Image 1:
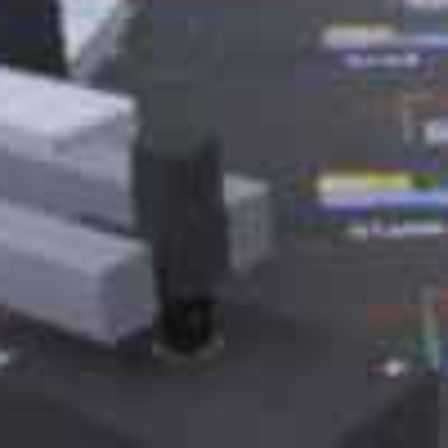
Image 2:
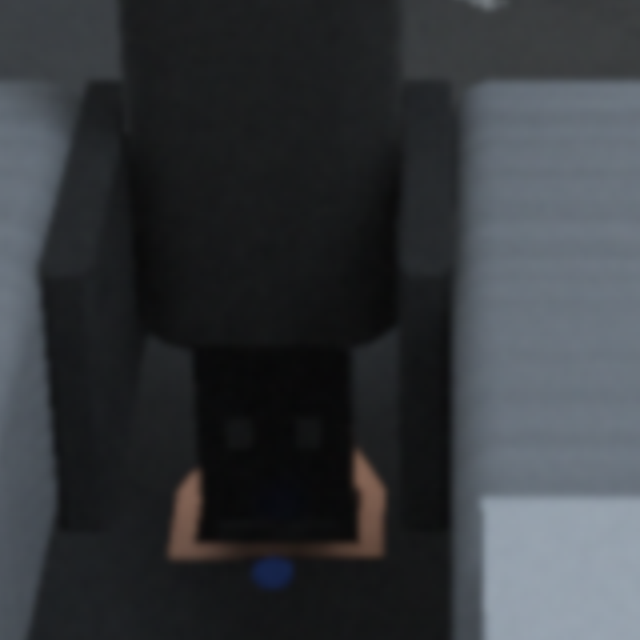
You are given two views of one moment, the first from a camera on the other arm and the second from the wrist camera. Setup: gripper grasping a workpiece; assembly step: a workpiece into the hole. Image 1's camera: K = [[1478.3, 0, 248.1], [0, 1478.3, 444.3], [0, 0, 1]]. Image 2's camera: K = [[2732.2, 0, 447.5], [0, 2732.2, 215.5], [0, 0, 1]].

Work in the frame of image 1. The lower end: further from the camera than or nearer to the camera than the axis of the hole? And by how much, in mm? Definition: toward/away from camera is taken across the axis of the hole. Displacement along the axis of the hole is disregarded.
0 mm
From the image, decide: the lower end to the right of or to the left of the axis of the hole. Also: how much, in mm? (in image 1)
0 mm
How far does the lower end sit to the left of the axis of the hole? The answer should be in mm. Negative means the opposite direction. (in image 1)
0
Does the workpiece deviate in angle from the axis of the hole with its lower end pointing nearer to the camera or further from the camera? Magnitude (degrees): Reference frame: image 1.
0.1 degrees further
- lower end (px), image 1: (189, 340)
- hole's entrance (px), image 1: (189, 345)
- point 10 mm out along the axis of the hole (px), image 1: (186, 295)
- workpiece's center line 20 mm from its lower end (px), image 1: (181, 238)
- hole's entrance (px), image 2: (280, 501)
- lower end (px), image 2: (280, 484)
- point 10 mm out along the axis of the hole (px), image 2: (274, 341)
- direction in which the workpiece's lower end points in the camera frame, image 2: [0.00, 0.88, 0.48]
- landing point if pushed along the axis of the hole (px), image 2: (281, 501)
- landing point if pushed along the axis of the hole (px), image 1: (189, 345)
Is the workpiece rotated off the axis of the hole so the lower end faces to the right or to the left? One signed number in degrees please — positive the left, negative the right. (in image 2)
0.2
